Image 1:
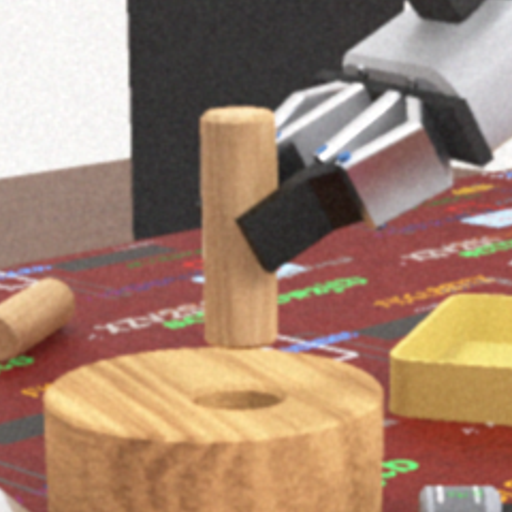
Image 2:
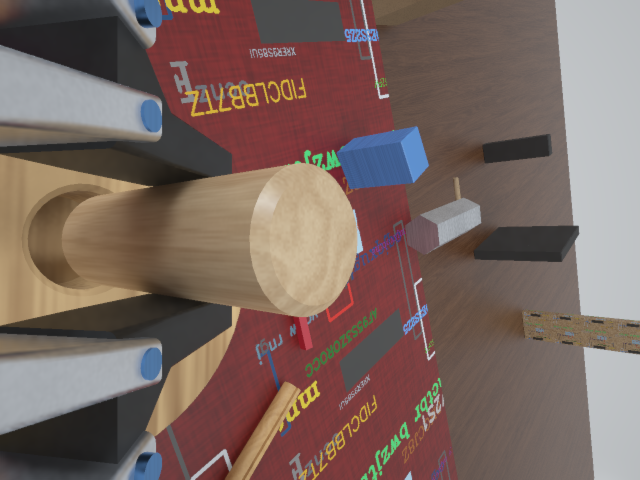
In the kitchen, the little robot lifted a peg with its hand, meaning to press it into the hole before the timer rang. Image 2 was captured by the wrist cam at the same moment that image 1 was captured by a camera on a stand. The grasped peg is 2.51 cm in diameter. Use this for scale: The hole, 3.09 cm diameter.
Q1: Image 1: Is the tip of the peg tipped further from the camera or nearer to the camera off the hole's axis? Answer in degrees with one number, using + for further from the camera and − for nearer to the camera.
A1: 0

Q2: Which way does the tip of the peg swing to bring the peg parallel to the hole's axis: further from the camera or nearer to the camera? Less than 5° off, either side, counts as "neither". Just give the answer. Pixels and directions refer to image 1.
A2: neither

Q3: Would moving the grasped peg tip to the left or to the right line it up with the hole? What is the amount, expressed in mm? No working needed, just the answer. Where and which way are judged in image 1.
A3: Left, 1.4 mm

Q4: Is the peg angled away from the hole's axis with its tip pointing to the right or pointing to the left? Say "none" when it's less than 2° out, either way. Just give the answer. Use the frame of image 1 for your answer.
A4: none

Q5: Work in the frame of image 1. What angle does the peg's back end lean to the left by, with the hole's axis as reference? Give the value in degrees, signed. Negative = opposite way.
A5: 0

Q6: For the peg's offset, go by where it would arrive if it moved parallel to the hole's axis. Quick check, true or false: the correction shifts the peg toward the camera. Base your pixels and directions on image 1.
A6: True

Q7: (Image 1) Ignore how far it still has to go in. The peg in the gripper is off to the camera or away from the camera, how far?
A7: Away from the camera, 0.6 mm.
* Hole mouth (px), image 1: (237, 396)
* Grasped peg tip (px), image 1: (241, 342)
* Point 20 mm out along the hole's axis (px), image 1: (237, 340)
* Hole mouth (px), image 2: (87, 240)
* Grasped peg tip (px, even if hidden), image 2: (108, 240)
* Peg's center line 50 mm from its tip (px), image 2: (214, 240)
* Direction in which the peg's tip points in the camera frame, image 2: [-0.75, 0.00, 0.66]
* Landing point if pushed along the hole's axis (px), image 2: (81, 240)
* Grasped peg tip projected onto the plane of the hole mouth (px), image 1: (241, 395)

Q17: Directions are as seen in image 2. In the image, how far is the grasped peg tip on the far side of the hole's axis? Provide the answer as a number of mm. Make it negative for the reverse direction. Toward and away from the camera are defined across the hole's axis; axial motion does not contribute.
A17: -1.6

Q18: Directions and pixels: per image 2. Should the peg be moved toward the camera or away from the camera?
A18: away from the camera

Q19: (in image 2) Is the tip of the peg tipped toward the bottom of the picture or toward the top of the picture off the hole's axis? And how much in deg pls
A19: 0°
